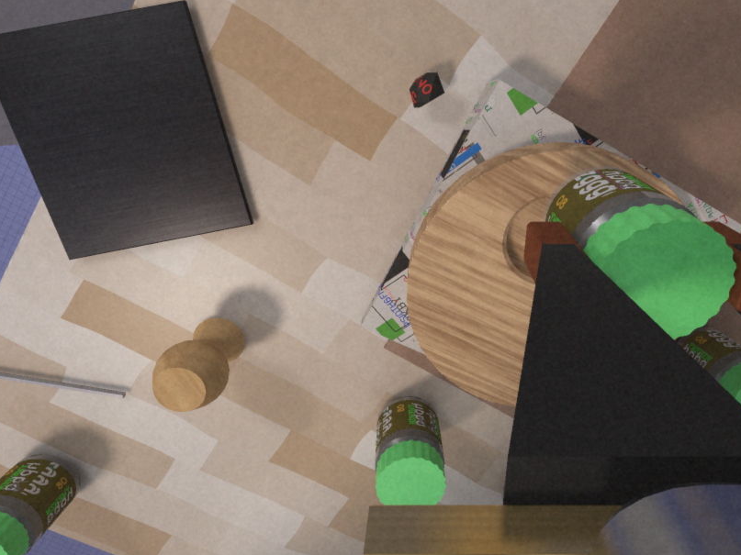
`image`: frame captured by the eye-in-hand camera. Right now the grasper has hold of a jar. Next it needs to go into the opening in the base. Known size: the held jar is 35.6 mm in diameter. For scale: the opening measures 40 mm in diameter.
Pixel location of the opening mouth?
[552, 241]

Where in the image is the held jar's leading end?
[593, 216]

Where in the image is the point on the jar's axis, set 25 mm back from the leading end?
[621, 244]

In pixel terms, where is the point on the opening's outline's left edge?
[507, 241]

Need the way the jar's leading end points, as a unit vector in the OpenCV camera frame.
[0.00, -0.41, 0.91]

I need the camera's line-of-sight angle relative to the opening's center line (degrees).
27.2

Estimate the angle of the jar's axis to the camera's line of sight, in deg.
27.7

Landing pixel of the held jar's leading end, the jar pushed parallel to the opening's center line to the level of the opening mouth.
[564, 187]

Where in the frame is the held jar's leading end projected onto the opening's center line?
[577, 279]

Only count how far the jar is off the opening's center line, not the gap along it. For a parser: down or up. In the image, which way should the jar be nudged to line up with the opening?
down

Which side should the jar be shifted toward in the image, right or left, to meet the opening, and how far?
Left, 1.9 mm

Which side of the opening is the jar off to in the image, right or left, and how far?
Right, 1.9 mm
